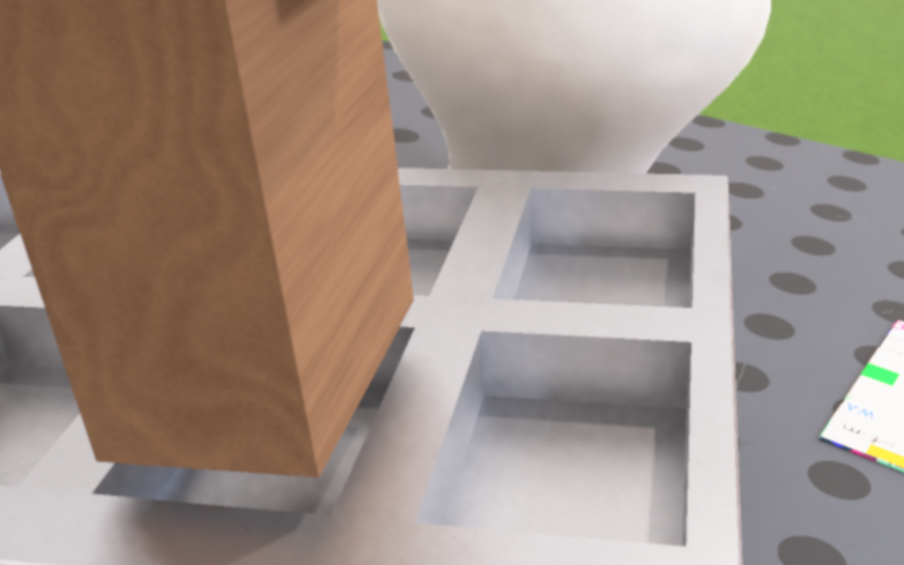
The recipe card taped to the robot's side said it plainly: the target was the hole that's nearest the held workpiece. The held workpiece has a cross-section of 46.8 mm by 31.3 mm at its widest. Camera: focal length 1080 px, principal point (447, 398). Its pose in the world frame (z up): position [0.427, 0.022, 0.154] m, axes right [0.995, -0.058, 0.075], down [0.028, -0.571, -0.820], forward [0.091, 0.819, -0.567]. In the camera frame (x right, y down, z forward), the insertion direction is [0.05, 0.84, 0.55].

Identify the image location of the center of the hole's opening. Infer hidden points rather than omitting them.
(270, 401)

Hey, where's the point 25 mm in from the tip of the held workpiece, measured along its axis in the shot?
(236, 215)

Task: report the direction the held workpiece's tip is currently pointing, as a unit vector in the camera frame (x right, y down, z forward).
[0.09, 0.84, 0.54]

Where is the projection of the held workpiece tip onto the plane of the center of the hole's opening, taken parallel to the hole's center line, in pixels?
(275, 404)

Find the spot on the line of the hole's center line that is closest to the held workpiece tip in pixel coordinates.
(264, 371)

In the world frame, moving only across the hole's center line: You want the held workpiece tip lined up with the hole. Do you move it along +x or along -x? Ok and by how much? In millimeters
1 mm -x

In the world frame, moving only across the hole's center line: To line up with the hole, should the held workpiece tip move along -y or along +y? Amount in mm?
1 mm +y

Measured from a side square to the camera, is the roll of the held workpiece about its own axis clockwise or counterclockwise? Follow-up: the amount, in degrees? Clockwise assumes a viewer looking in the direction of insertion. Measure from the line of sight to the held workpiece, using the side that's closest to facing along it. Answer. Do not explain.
27° clockwise

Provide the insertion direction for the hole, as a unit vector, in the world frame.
[0.13, -0.03, -0.99]

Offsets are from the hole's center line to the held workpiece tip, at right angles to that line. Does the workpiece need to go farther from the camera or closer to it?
Farther from the camera, by 1 mm.

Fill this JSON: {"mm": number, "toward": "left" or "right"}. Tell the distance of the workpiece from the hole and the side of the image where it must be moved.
{"mm": 1, "toward": "left"}

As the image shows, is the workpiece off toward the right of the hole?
Yes

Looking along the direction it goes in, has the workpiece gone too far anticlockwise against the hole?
No

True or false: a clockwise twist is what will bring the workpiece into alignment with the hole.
False

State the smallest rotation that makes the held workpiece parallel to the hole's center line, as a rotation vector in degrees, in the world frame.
[0, 2, 0]
